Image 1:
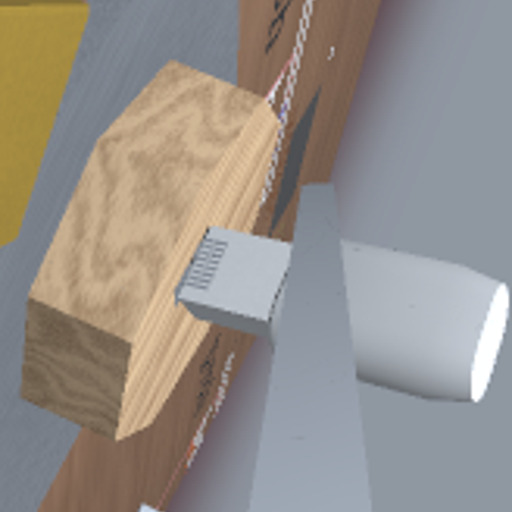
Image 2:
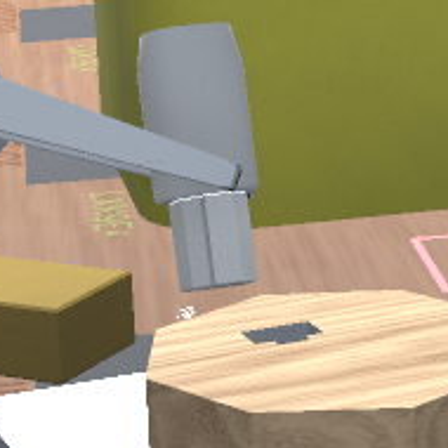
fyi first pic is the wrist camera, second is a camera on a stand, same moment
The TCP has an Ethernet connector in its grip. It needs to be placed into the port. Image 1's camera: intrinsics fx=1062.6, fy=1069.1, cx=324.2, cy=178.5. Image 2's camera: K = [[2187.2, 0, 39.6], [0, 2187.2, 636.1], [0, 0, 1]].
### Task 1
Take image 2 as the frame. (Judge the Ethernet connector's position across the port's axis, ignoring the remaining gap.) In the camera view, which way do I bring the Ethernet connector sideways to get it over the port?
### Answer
To the right
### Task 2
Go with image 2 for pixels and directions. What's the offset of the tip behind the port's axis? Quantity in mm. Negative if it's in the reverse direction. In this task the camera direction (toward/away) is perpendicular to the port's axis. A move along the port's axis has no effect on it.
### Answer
12
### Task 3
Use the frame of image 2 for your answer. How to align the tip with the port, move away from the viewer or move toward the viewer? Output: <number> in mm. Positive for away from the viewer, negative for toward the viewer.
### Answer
-12
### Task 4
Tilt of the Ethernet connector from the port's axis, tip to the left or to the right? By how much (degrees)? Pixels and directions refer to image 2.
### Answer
Right, 5.5°
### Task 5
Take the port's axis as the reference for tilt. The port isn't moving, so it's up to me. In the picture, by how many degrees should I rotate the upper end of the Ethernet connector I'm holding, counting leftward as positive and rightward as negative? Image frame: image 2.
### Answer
-5.5°
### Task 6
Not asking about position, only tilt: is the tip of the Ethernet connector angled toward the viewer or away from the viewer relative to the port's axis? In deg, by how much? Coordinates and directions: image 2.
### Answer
Toward, 20.3°
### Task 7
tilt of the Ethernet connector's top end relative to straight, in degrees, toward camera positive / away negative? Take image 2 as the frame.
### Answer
-20.3°
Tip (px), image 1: (201,271)
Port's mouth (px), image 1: (192,267)
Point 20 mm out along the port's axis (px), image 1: (308,318)
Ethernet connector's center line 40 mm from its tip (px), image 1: (470,337)
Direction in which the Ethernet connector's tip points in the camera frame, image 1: [-0.90, -0.17, 0.40]
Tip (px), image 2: (218,286)
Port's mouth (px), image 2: (281,332)
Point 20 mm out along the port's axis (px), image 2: (278,212)
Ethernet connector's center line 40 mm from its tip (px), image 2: (187,46)
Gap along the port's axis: 5 mm
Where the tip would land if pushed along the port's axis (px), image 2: (220,313)
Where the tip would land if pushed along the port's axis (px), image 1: (172,258)
